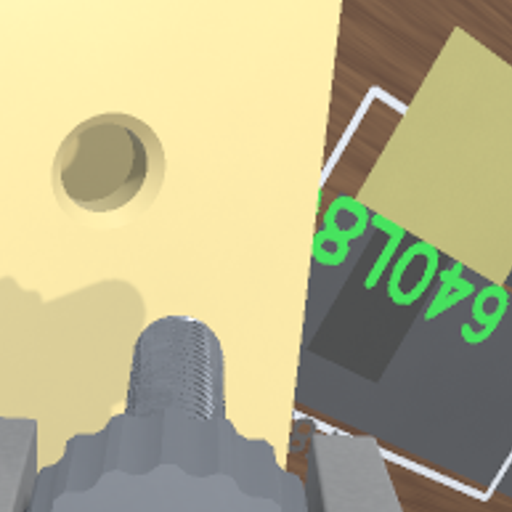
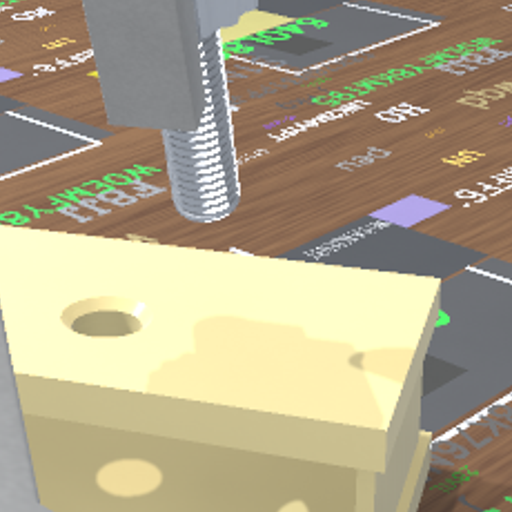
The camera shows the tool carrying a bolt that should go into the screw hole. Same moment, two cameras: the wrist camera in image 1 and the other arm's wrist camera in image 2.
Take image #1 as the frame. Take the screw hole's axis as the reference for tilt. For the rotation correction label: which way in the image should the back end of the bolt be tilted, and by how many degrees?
Right, 23.3°
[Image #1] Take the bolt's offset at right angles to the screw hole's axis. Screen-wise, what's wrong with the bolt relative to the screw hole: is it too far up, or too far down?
It's too far down on the screen.
